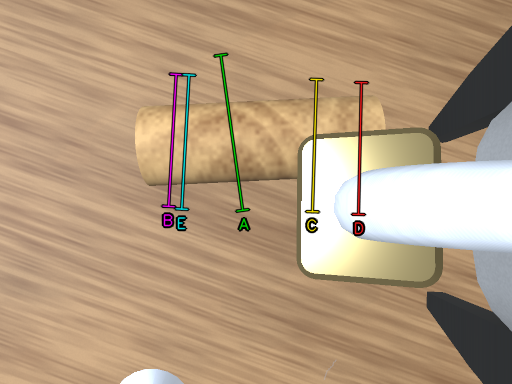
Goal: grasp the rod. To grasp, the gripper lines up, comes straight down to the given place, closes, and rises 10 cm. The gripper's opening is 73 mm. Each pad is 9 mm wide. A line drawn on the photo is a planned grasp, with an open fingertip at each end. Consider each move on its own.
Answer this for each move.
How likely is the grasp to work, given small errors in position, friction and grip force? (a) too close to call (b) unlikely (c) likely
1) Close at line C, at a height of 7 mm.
c
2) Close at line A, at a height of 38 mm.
b
